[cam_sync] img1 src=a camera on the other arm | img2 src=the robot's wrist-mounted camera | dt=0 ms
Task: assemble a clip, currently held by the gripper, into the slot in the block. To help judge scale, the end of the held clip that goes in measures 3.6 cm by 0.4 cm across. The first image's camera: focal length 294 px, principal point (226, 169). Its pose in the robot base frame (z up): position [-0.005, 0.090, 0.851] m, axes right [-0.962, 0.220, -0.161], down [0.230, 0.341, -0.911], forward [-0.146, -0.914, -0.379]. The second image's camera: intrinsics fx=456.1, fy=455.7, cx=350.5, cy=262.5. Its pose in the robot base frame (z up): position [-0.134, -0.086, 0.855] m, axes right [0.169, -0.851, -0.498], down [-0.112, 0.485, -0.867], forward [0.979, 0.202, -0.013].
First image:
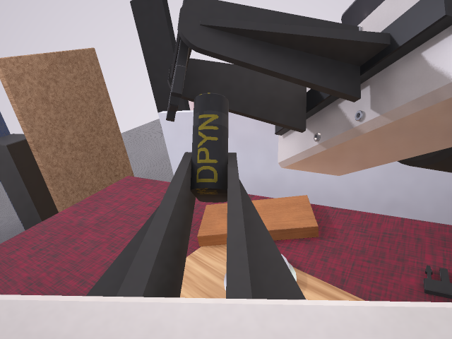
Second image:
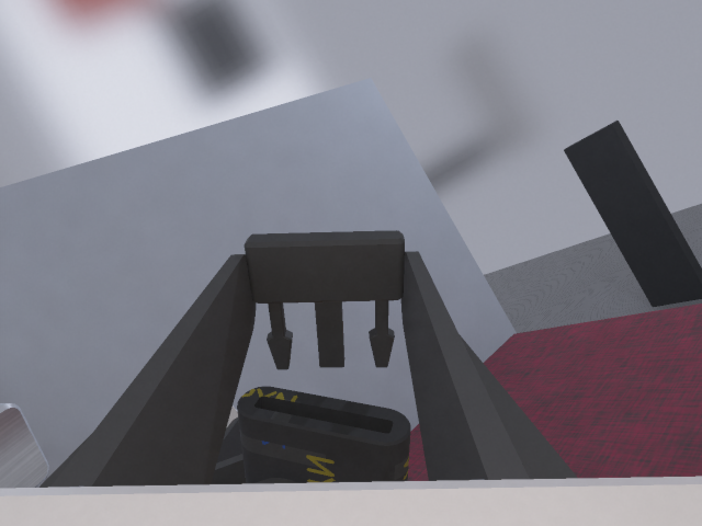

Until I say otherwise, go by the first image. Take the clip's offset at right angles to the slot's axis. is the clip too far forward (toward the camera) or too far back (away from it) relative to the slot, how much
too far forward, 0.7 mm
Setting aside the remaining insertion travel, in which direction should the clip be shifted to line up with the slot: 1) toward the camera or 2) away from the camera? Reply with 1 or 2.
2
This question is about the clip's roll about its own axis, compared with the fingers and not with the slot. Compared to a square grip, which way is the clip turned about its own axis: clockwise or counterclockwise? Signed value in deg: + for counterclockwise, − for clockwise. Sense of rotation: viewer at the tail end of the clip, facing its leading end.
-1
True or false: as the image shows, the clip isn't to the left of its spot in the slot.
False
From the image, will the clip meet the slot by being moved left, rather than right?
No
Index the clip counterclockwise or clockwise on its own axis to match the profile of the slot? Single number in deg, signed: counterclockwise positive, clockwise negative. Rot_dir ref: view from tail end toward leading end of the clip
-15
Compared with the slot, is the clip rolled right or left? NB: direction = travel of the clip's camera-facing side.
Right
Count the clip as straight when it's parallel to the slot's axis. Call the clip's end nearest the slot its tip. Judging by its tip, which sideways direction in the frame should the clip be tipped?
Right
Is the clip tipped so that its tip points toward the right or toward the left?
Its tip points toward the left.
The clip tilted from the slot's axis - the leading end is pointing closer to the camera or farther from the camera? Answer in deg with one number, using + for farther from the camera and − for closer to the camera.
1
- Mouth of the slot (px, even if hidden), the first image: (214, 117)
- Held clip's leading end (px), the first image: (172, 108)
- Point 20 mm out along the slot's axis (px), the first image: (215, 76)
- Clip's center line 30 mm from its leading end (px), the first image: (183, 47)
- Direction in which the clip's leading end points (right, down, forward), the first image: [-0.12, 0.97, -0.21]
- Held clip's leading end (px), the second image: (332, 364)
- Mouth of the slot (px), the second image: (321, 413)
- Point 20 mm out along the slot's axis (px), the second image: (319, 347)
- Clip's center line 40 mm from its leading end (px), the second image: (324, 240)
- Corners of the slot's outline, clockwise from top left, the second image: (261, 395), (393, 421), (390, 434), (253, 406)
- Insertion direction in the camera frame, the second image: [0.00, 0.92, 0.38]
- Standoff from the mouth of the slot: 2.6 mm
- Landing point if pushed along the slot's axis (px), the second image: (332, 371)
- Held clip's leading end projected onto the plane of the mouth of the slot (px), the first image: (172, 114)
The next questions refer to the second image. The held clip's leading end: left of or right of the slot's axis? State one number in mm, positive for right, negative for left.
3.2
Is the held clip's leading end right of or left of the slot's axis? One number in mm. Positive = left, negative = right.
-3.2
